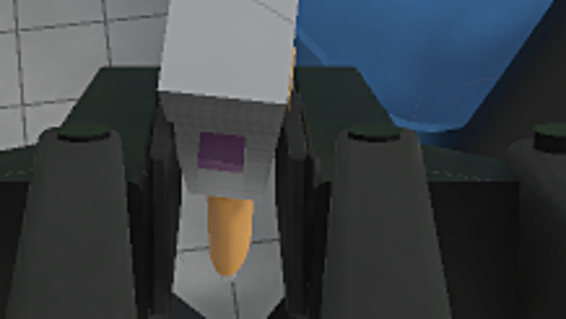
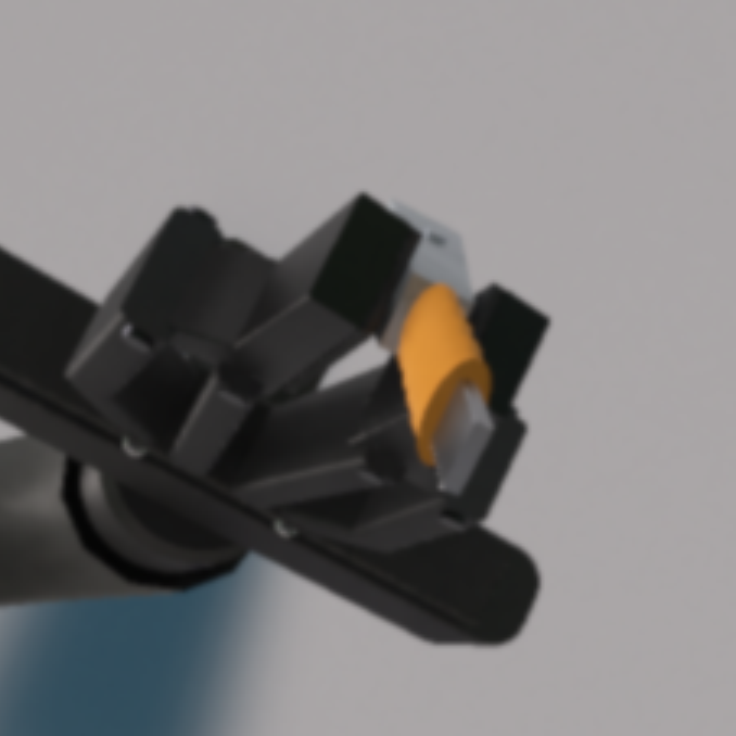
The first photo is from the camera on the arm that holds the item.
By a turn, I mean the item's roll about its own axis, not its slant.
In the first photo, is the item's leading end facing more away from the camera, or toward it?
Away

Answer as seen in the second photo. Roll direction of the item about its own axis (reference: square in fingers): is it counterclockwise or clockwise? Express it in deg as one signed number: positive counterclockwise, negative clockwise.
7
